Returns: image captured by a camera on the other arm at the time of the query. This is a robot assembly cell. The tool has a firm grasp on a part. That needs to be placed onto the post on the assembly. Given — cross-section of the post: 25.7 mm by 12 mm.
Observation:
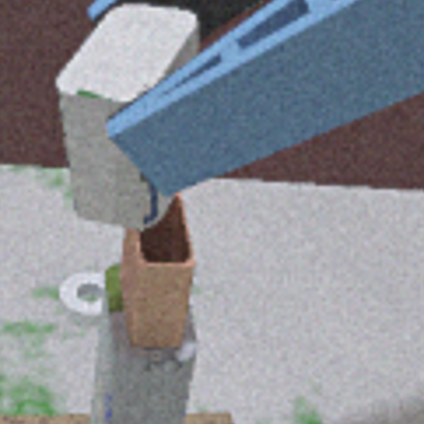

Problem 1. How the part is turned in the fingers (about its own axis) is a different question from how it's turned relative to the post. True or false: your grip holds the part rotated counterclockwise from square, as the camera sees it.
False
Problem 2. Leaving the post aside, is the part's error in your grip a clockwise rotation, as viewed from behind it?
Yes
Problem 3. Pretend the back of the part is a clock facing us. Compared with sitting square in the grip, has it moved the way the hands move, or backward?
It has moved the way the hands move, 28.1°.
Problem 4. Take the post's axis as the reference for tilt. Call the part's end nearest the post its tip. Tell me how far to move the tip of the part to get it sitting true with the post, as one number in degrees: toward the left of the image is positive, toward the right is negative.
9.5°
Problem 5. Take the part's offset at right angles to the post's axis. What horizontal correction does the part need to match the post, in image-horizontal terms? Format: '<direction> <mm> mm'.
right 6 mm
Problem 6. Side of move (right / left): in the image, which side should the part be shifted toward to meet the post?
Right
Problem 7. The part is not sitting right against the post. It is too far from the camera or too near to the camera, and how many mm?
Too near to the camera, by 10 mm.
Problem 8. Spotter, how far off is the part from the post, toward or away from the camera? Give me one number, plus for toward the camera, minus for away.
+10 mm
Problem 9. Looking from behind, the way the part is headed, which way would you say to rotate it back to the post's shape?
Counterclockwise.
